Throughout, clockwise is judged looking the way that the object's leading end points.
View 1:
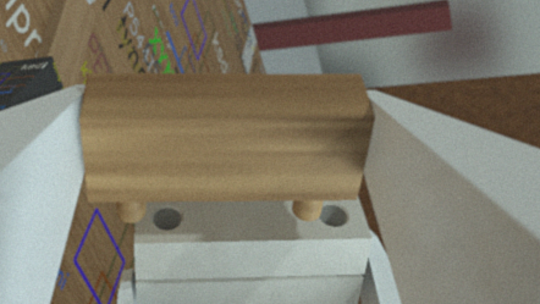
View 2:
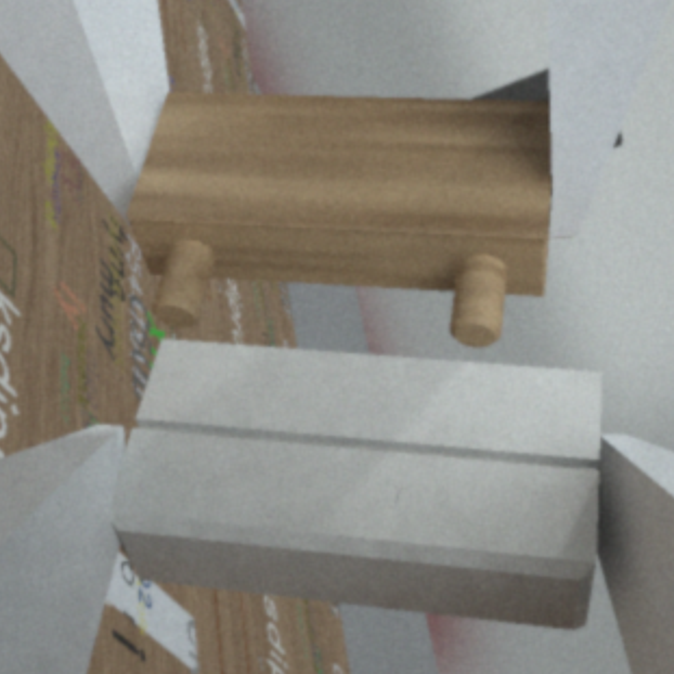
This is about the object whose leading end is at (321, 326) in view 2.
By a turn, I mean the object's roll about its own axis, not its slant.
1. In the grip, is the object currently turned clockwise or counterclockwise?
counterclockwise
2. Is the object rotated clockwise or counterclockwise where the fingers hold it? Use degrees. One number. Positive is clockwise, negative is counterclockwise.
-3
